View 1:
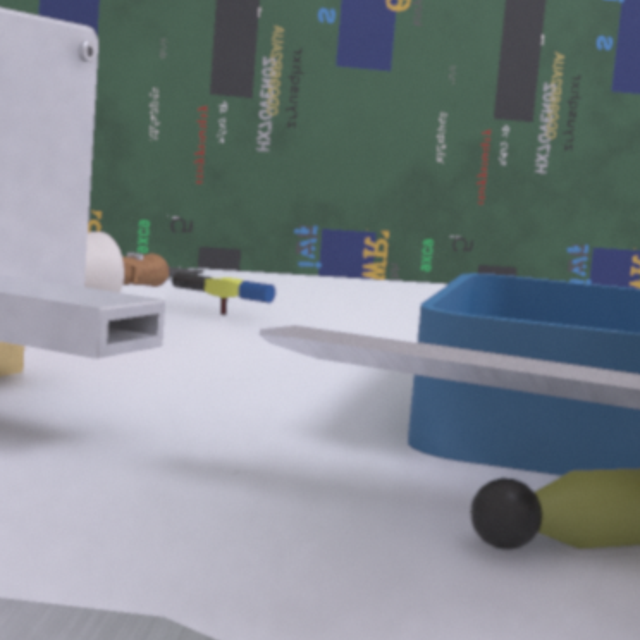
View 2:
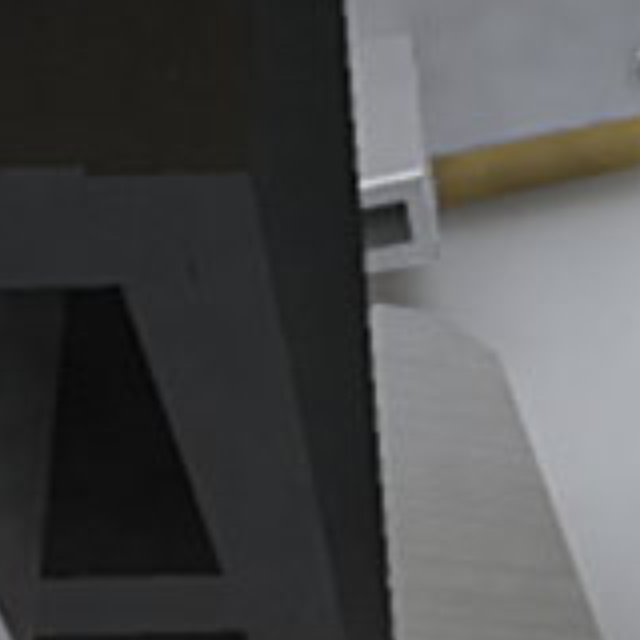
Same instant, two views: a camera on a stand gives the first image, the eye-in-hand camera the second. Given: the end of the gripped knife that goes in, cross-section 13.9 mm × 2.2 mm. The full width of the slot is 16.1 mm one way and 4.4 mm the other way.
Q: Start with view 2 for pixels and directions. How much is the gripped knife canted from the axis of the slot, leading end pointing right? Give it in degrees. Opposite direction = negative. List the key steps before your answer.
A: Leading end at (405,314)
30 mm back along its center line: (452,480)
If it were straight, that would be at (417,486)
The difference has a component of 35.2 px right
At about 13.17 px/mm, that's 35.2 / 13.17 = 2.7 mm
Its back end leans asin(2.7 / 30) = 5° that way, so its leading end points left
Answer: -5
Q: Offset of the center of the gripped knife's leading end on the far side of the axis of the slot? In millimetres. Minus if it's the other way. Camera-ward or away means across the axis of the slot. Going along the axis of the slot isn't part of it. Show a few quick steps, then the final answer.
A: View 2: leading end at (405,314), slot at (331,237)
View 1: leading end at (264,336), slot at (133,328)
Let g be the gap along the axis, d the offset away from view 2's camera, and s the offset to the right in view 2
s ≈ 6.7 mm
In view 2 it looks 6.3 mm out along the axis: 0.38 g + 0.93 d - 0.05 s = 6.3
In view 1 it looks 23.2 mm out along the axis: 0.83 g + 0.56 s = 23.2
Solving: g = 23.4 mm, d = -2.4 mm
Answer: -2.4
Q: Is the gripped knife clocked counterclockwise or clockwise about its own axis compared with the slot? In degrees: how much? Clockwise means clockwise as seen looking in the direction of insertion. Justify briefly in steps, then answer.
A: Across its leading end, its midline runs from (374,309) to (435,318)
Matched to the slot, that would run from (375,321) to (435,306)
So it's rolled about 23° clockwise
Answer: 23 degrees clockwise
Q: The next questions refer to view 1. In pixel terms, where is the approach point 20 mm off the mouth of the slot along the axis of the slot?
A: (227,344)
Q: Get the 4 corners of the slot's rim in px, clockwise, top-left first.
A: (108,320), (158,313), (157,335), (106,344)
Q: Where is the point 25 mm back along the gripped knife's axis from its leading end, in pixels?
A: (398,356)
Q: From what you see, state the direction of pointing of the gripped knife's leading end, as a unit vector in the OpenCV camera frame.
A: [-0.91, -0.13, 0.38]
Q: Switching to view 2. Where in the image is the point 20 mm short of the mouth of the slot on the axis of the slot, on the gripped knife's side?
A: (331,325)
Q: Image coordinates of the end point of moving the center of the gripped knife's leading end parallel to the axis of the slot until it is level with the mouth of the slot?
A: (397,211)
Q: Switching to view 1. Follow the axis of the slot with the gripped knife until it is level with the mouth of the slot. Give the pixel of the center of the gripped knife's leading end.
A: (155,318)
